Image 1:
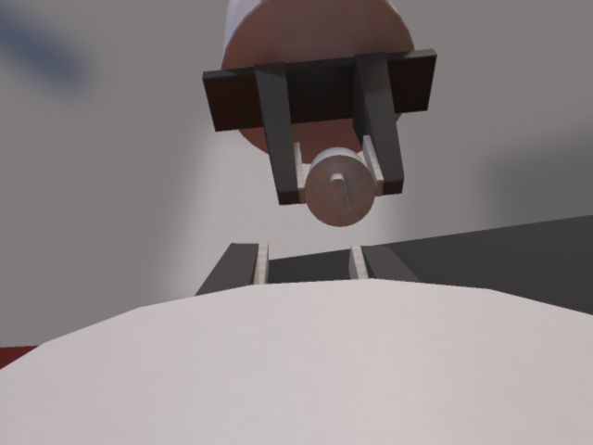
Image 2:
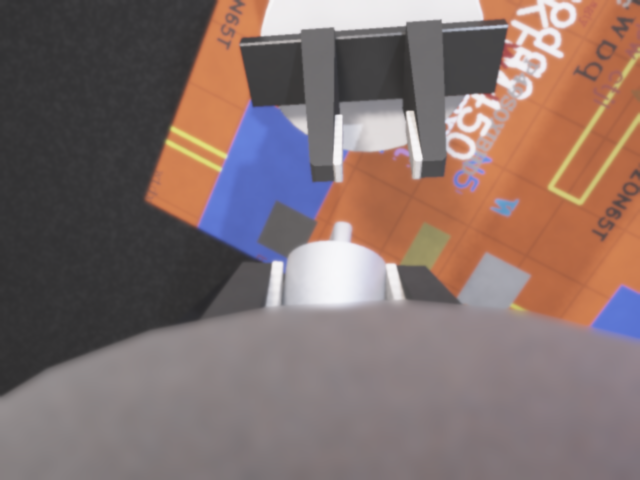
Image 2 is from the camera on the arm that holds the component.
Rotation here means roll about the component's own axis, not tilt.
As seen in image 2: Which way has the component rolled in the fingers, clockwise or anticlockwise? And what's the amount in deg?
7° clockwise

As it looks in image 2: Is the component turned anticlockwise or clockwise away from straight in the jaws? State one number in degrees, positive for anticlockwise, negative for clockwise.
-7

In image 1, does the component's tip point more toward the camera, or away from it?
Toward
